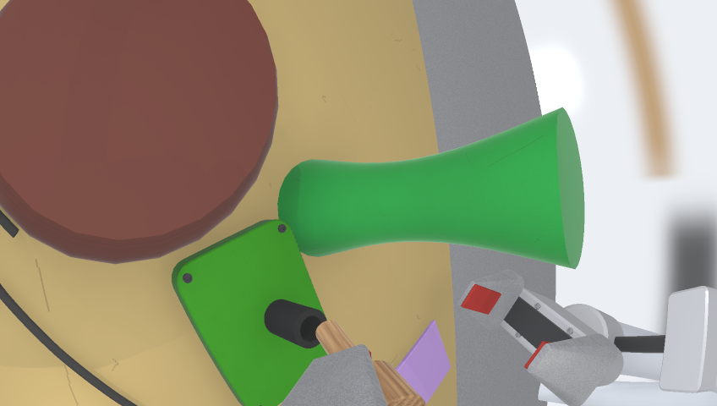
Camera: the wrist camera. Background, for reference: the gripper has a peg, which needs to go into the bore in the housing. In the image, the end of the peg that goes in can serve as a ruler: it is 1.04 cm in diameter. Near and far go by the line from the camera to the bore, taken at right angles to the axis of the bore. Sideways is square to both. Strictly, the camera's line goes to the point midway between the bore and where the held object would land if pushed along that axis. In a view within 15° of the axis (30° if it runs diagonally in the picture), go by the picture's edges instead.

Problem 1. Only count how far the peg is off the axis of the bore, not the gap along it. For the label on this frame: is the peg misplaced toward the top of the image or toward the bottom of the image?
Top
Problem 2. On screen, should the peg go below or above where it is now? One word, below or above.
below
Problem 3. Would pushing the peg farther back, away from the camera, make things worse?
Yes
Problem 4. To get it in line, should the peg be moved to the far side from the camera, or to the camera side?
To the camera side, 2 mm.
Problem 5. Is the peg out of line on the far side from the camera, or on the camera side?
On the far side from the camera, 2 mm.
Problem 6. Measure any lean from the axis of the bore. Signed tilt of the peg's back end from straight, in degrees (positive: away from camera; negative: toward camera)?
-10°
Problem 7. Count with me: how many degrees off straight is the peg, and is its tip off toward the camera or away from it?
10 degrees, away from the camera.
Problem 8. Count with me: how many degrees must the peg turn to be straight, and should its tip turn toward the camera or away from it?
10 degrees, toward the camera.
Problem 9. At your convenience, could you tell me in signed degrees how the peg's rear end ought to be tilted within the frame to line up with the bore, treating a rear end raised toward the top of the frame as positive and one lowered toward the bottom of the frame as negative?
+22°
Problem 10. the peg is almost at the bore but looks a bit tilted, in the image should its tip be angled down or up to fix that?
its tip should be angled down.
